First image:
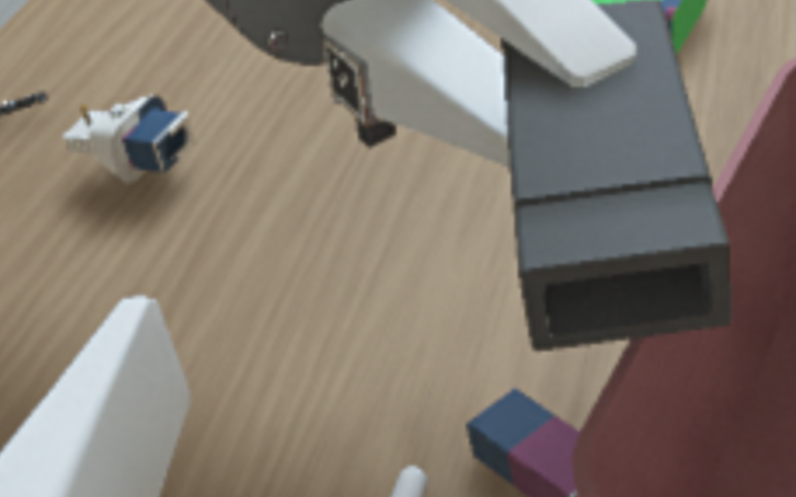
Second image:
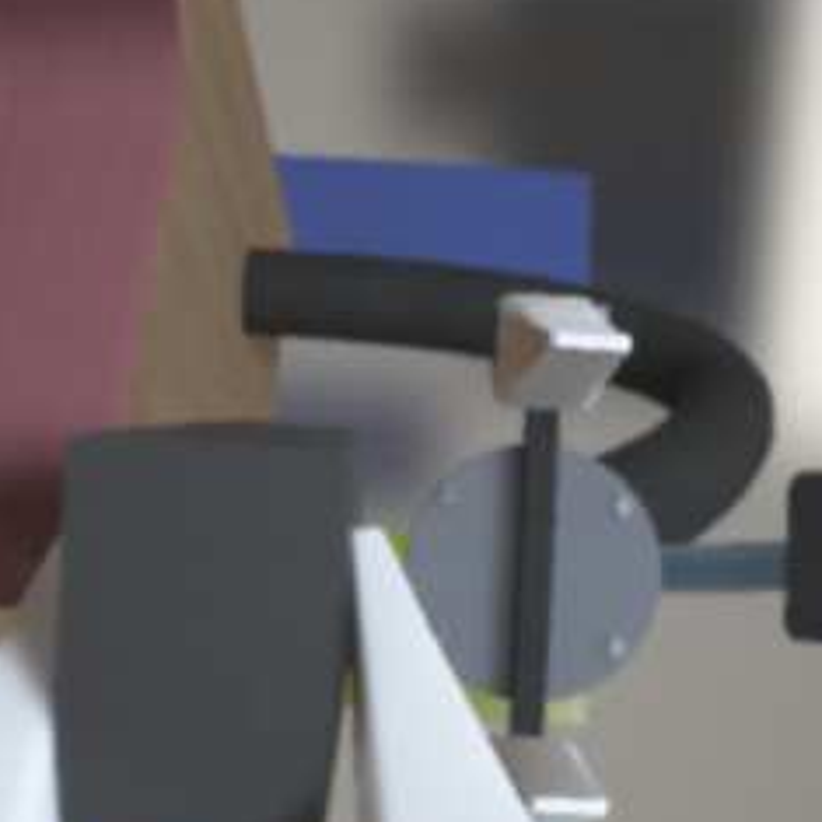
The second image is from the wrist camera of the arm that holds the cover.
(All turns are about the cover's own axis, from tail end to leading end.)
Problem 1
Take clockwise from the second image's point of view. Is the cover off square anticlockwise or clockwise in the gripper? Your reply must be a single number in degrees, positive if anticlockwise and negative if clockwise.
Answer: -6
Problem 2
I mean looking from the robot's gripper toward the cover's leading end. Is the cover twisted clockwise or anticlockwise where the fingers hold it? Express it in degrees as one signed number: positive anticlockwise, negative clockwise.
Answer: -6
